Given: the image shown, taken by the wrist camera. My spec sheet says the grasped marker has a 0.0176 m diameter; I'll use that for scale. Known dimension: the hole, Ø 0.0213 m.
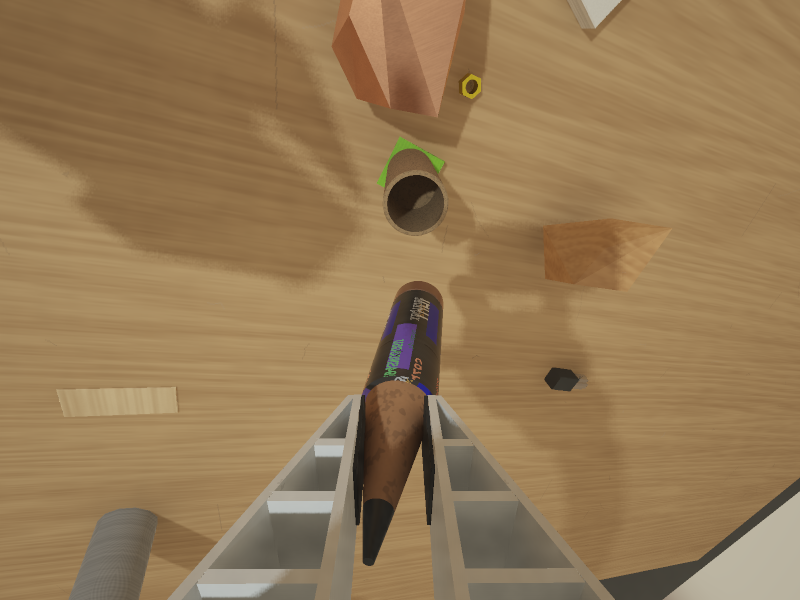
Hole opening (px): [415, 204]
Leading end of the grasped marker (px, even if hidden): [418, 302]
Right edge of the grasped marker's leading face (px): [440, 301]
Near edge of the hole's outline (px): [412, 175]
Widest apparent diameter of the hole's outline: 57 px
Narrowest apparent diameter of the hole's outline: 56 px
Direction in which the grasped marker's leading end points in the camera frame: [0.12, -0.39, 0.91]
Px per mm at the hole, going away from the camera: 2.7

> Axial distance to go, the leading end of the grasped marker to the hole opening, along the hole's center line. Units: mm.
Can't tell exactly when looking along the axis: probably 11 to 28 mm. A side view would settle it.
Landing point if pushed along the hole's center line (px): [416, 279]
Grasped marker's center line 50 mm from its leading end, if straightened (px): [428, 395]
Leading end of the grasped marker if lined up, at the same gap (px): [418, 219]

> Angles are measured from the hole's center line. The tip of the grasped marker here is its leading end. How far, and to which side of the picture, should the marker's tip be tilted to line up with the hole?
7° to the left

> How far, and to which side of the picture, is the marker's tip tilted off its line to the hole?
7° to the right

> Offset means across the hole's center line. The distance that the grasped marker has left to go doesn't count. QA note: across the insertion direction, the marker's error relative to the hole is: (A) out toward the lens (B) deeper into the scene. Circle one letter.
B

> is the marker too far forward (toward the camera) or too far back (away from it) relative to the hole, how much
too far back, 30 mm

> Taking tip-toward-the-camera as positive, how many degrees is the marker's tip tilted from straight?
-4 degrees
